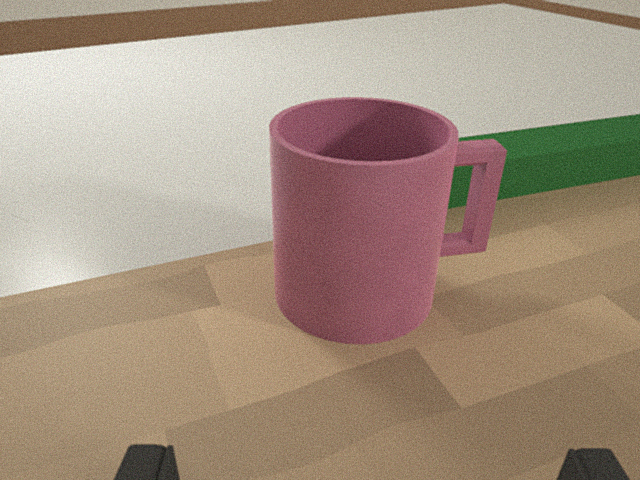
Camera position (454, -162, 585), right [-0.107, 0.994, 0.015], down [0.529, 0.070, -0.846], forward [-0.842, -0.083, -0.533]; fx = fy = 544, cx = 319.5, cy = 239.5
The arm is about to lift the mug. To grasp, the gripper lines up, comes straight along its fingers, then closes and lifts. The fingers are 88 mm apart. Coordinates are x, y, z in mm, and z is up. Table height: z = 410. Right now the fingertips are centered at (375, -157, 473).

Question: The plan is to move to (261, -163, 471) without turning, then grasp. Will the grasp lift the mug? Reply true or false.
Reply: false
